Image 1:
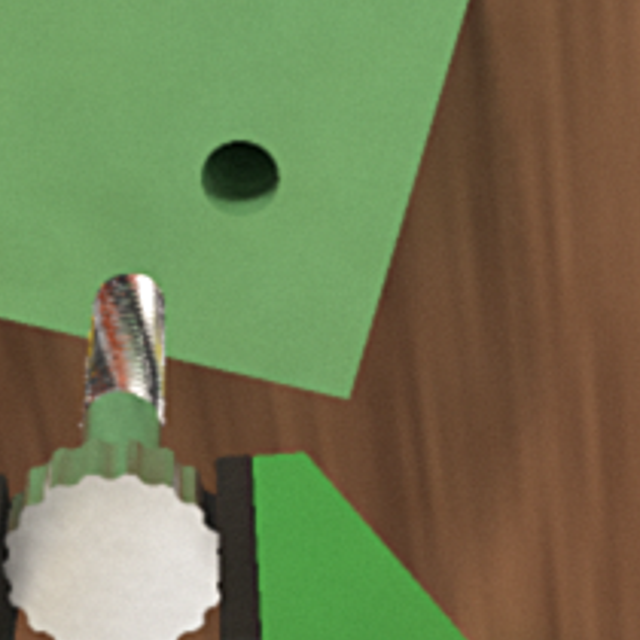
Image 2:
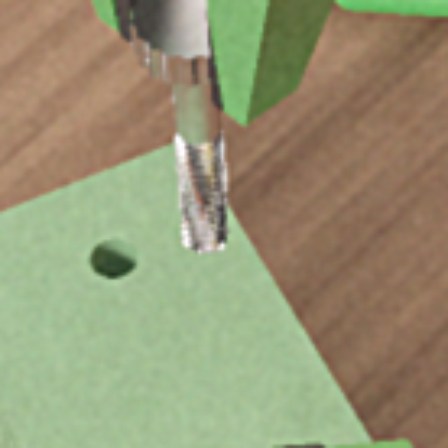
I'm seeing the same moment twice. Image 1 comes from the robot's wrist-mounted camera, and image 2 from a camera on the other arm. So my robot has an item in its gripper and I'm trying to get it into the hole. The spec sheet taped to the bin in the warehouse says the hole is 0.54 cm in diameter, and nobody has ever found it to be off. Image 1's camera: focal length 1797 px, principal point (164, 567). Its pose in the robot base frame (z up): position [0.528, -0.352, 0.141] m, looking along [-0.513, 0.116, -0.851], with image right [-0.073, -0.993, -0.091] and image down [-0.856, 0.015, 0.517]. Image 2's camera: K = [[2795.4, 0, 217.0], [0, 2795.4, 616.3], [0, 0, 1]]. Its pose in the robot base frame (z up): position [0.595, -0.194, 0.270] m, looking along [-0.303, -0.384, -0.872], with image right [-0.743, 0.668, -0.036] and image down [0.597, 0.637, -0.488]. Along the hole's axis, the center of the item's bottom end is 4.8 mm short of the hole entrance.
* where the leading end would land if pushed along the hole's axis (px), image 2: (207, 265)
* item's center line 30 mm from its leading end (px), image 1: (114, 548)
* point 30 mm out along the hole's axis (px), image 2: (93, 78)

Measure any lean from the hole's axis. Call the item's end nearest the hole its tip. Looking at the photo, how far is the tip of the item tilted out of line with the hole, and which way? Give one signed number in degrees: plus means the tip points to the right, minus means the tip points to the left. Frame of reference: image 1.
-5°

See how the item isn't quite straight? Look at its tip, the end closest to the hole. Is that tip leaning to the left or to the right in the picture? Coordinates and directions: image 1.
Left
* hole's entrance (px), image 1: (240, 178)
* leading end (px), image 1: (129, 304)

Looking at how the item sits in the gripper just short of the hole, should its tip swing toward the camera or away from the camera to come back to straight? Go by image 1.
Its tip should swing 2° away from the camera.

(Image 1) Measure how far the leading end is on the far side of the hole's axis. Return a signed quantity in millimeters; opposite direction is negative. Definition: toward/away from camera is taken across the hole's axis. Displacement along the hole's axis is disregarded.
8.7
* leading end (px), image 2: (205, 238)
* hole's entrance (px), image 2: (113, 258)
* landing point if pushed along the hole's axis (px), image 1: (136, 277)
